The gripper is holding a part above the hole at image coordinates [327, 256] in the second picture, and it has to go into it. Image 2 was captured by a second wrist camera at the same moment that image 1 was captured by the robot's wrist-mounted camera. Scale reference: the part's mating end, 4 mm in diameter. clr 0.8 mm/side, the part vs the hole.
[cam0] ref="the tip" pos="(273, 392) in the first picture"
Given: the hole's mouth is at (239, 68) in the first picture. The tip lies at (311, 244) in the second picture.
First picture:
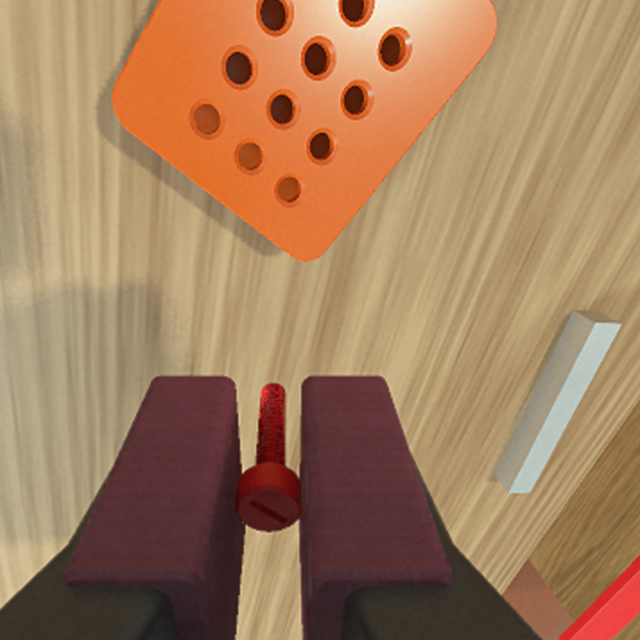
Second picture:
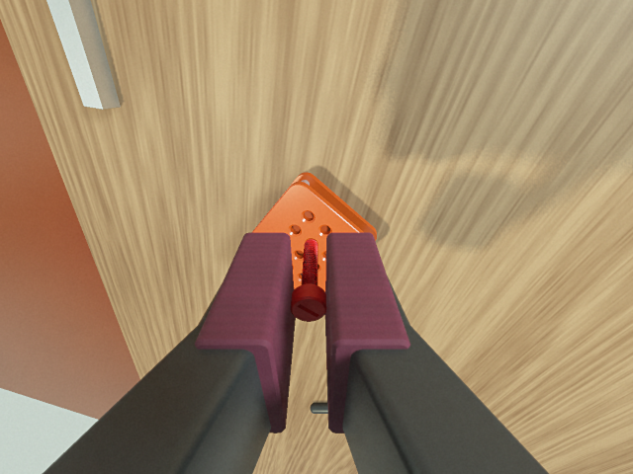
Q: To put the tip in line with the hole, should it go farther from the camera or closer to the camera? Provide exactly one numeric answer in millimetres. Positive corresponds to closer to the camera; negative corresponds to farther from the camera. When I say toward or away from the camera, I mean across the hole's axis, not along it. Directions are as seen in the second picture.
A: -42.4
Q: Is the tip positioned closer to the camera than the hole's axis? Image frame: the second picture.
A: yes
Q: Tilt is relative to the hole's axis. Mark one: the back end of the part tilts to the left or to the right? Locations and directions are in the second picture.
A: right
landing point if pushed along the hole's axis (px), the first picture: (240, 276)
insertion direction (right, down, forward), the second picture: [0.19, -0.53, 0.83]
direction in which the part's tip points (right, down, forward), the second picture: [0.00, -0.54, 0.84]
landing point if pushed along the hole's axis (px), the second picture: (334, 181)
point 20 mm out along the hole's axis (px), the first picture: (252, 65)
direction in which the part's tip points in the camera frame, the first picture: [0.00, -0.54, 0.84]
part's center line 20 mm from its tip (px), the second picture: (309, 296)
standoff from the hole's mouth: 52.4 mm
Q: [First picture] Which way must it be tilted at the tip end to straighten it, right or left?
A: left
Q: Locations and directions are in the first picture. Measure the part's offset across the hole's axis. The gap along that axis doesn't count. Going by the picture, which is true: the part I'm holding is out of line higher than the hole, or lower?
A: lower
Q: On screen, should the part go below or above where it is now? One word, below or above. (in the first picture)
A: above
